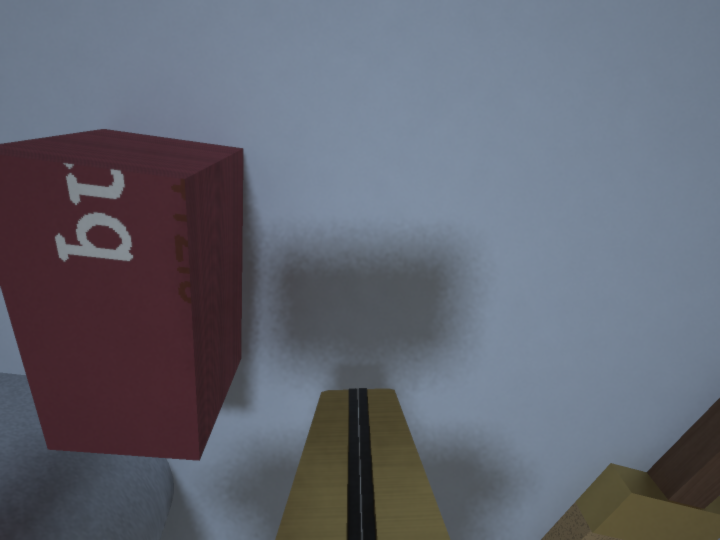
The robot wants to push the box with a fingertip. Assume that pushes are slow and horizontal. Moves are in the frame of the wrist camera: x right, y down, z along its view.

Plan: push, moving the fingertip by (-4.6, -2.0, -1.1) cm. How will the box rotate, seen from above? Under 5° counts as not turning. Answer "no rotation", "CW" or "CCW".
no rotation

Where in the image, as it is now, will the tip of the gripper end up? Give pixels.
(156, 326)

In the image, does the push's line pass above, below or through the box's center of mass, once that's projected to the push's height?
Through it

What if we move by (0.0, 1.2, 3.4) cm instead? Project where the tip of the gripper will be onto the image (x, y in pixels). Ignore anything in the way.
(358, 401)
